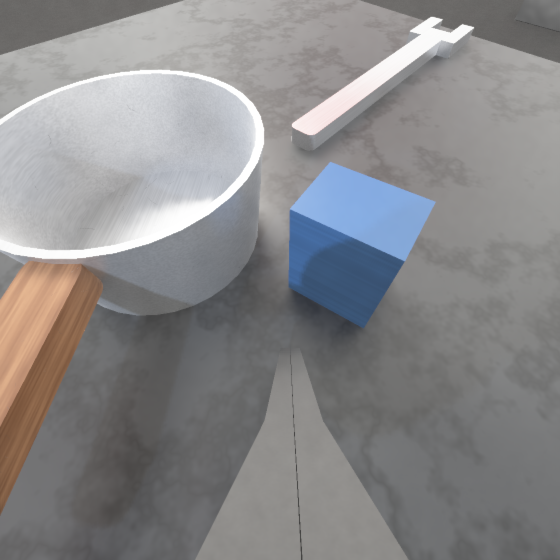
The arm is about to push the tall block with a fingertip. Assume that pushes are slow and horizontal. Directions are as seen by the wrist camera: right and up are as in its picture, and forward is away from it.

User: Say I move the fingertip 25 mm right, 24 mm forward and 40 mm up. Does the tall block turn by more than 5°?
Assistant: Yes
